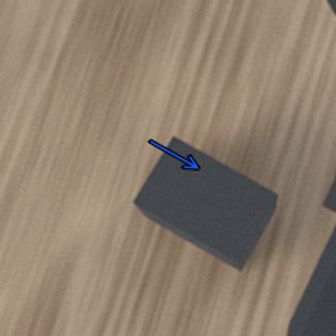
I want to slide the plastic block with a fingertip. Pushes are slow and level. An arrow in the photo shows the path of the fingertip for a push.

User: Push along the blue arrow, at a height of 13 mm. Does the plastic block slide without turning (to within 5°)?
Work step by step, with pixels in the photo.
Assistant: The push goes from [150, 141] to [197, 167].
In the photo, it goes mostly right.
The center of mass is at [208, 206]. Projected to the push's height, it's at [209, 210].
The push's line passes above the center of mass.
Pushing right, above the center of mass, turns it clockwise.
Answer: No.
